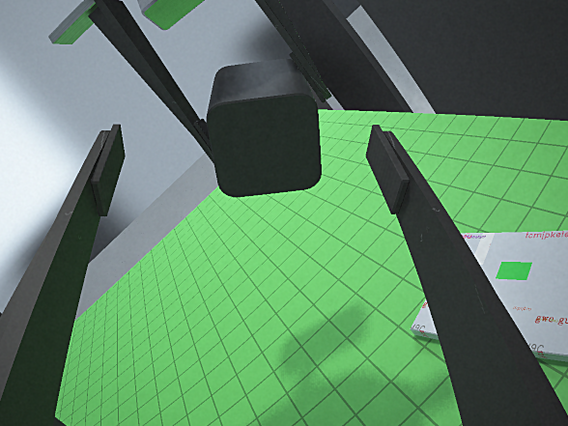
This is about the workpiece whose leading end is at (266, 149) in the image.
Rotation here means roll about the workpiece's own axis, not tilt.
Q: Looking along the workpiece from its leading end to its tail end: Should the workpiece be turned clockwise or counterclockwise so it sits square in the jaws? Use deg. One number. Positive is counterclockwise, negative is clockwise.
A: +30
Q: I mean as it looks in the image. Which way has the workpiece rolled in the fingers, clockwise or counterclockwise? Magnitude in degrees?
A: Clockwise, 30°
